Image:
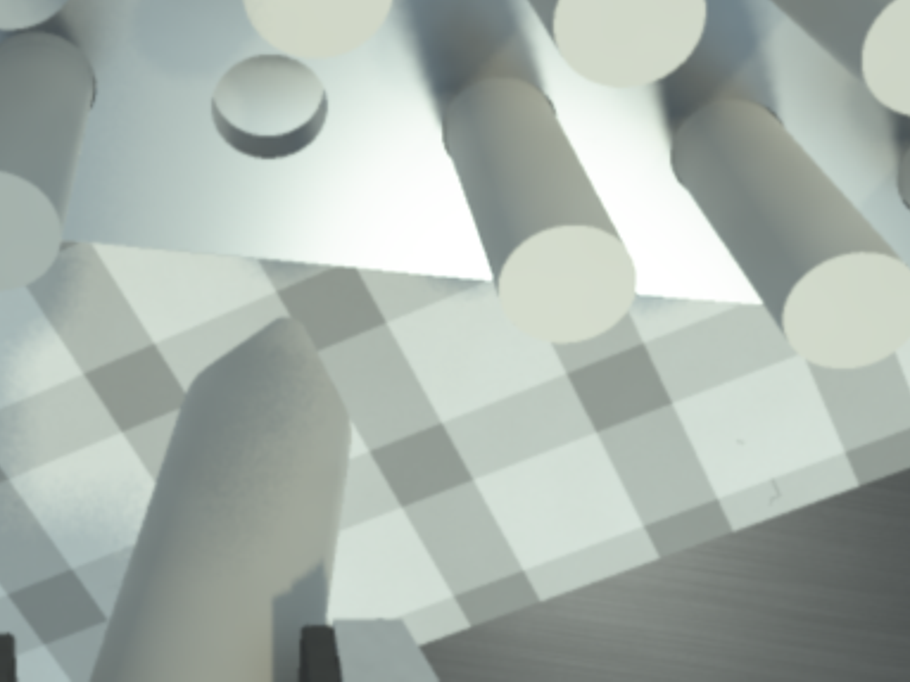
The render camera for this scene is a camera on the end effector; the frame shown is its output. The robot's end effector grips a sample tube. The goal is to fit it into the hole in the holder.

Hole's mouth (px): x=269, y=107
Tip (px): x=287, y=333
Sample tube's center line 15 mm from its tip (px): x=252, y=482
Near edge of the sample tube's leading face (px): x=286, y=316
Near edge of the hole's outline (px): x=265, y=54
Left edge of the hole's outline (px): x=211, y=111
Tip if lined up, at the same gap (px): x=287, y=341
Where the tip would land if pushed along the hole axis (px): x=269, y=101
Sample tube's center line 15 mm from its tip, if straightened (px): x=299, y=487
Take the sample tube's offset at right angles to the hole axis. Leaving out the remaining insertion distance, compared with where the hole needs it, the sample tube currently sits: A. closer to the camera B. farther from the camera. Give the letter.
A
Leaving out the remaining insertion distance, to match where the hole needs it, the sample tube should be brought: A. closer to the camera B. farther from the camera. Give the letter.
B
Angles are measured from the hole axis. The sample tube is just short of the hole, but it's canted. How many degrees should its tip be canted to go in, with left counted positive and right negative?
+11°
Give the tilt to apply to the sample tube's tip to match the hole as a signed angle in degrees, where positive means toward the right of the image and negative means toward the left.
-11°
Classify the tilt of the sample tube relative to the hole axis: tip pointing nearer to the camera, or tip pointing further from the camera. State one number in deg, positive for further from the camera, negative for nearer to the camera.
1
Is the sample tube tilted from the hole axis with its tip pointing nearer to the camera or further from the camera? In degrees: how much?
1° further
